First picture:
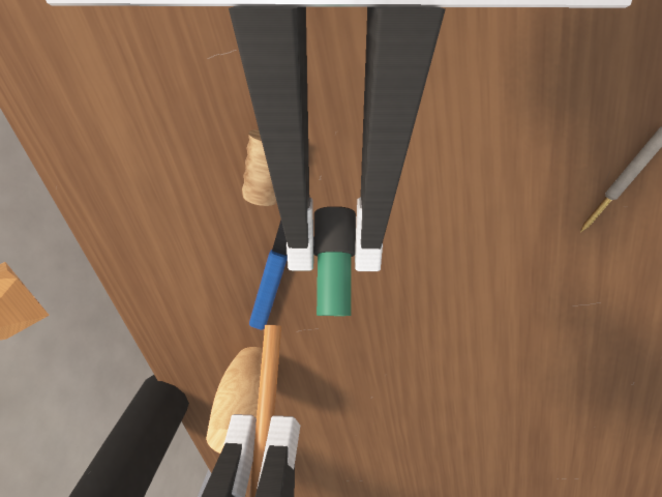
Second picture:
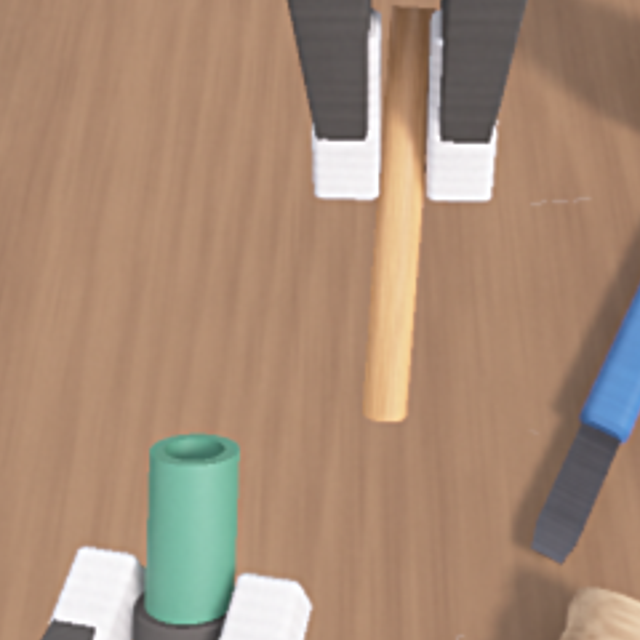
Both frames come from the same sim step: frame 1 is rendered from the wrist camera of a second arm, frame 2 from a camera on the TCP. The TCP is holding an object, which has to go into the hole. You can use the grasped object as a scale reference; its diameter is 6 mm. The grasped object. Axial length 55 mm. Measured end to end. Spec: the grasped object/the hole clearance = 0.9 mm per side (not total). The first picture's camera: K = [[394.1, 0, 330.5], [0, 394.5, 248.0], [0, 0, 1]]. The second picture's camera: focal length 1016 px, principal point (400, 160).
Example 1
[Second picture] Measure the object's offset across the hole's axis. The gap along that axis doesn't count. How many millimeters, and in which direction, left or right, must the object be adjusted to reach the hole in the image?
25 mm, left
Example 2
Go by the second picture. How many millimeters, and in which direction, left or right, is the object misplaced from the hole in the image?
25 mm, right
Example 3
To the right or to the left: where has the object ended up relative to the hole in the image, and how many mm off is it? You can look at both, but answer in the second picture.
To the right, 25 mm
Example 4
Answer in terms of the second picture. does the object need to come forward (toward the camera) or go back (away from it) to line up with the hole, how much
forward, 5 mm
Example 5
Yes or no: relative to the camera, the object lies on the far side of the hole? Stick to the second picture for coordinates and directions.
Yes
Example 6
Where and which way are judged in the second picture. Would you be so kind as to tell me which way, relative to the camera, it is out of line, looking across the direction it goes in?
Away from the camera
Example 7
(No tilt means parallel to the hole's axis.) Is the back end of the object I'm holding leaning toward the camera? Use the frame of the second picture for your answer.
Yes.
